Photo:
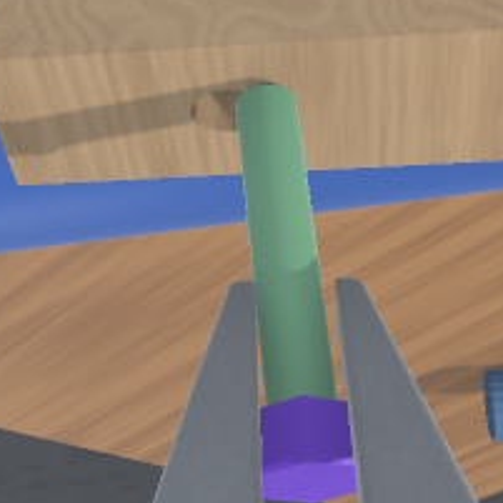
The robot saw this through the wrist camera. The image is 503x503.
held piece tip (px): (264, 94)
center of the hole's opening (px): (229, 111)
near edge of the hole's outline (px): (227, 90)
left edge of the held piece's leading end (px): (244, 96)

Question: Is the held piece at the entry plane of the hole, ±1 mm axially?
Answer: yes
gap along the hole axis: 0.3 mm
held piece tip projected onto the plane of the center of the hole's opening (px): (264, 92)

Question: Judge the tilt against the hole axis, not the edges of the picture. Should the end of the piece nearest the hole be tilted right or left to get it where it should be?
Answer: right

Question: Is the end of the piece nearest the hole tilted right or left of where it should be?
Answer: left

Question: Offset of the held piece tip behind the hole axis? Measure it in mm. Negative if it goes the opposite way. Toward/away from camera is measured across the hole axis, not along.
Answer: -3.9

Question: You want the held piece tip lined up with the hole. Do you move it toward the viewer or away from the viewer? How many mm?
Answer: away, 3.9 mm
